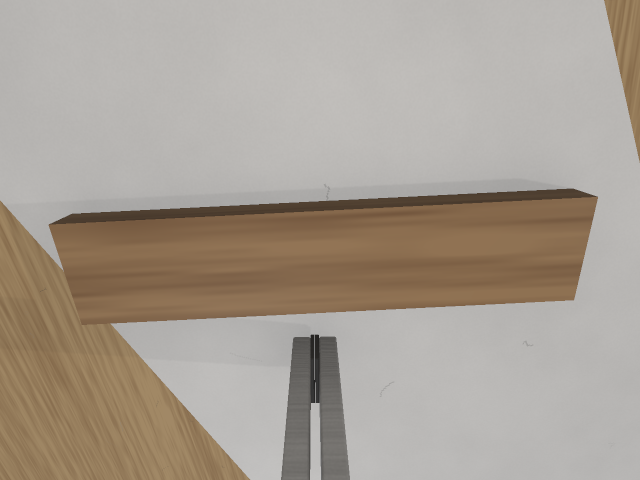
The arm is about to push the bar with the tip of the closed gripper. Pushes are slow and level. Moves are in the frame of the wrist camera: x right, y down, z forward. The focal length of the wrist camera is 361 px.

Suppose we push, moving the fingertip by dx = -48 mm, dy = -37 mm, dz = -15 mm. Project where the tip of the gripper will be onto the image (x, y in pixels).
[184, 269]

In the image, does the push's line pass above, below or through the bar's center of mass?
Below it

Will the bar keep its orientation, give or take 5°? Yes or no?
No
